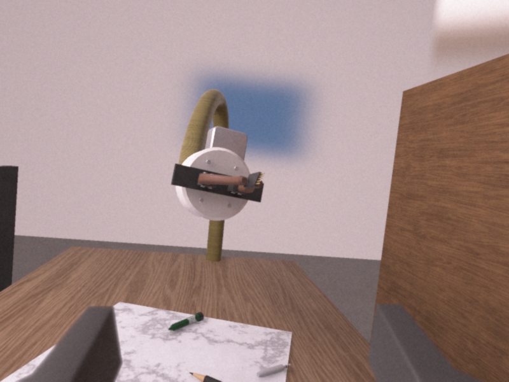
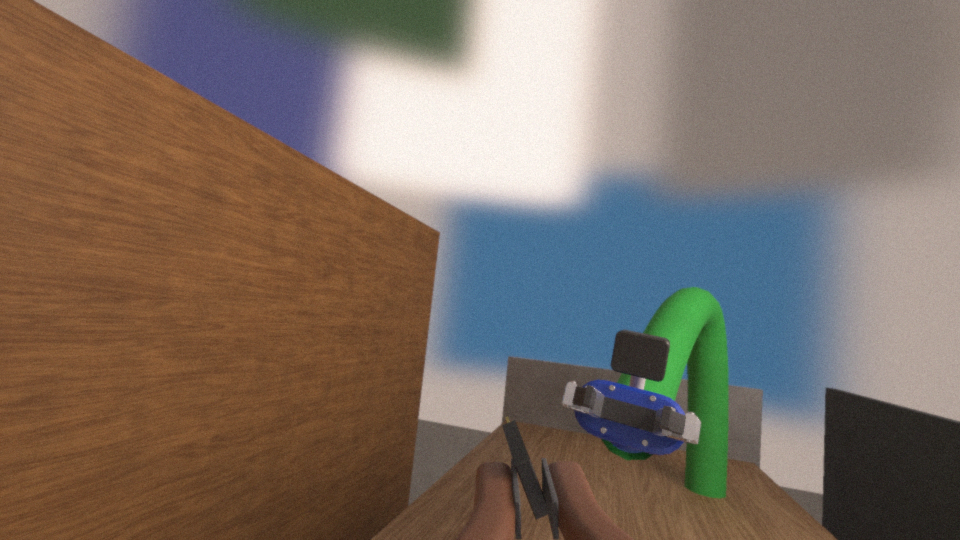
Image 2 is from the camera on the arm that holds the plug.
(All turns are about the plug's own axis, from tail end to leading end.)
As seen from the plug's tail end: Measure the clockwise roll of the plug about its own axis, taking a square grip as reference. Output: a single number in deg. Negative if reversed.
-19
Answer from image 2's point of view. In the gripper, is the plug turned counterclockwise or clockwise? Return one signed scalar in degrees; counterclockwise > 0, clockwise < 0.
19
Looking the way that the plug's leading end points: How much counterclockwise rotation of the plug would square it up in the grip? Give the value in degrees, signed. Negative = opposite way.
-19
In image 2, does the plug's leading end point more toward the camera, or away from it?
Away
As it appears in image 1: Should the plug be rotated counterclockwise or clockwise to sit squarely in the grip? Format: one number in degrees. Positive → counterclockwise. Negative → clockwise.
19
